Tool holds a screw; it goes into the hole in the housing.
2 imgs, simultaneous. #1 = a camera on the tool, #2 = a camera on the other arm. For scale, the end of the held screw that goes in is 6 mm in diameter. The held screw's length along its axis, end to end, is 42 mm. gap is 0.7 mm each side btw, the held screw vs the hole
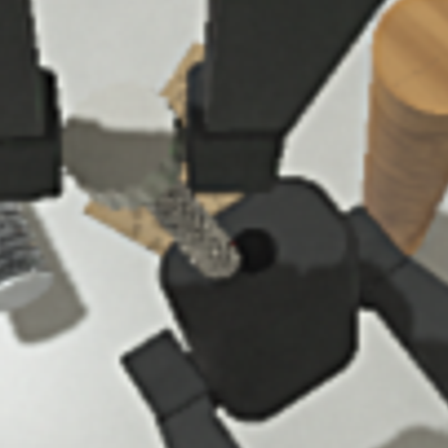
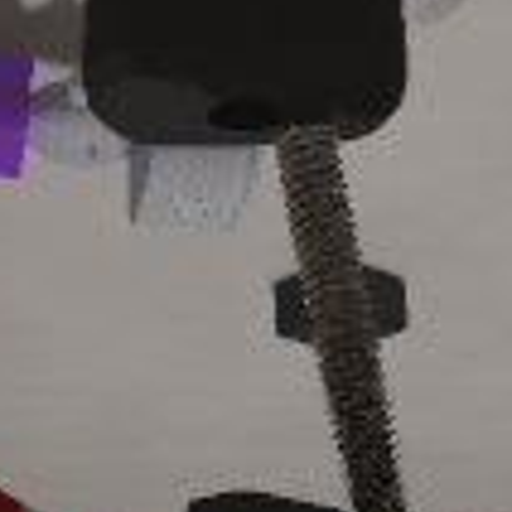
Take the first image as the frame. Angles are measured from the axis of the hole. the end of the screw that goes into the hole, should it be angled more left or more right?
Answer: left
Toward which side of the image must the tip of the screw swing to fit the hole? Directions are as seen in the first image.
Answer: Left
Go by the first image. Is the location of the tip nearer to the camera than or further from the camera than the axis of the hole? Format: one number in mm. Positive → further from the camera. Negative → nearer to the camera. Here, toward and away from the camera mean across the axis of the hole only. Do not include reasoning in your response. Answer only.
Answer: -1
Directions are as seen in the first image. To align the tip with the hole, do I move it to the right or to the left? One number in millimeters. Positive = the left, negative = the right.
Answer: -5
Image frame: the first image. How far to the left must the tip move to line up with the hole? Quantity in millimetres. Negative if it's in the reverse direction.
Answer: -5
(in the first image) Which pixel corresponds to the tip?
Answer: [219, 260]
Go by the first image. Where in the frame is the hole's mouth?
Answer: [253, 250]
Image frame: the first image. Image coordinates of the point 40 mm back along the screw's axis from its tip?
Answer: [122, 144]
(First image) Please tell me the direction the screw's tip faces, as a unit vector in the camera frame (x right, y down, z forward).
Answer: [0.34, 0.45, 0.82]
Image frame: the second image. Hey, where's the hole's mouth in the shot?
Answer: [247, 116]
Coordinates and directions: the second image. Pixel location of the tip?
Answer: [303, 134]
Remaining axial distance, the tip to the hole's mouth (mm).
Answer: 2 mm
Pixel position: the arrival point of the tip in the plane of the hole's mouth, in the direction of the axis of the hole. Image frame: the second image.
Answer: [303, 119]
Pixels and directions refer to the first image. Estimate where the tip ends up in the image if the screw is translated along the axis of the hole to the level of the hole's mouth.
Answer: [220, 264]
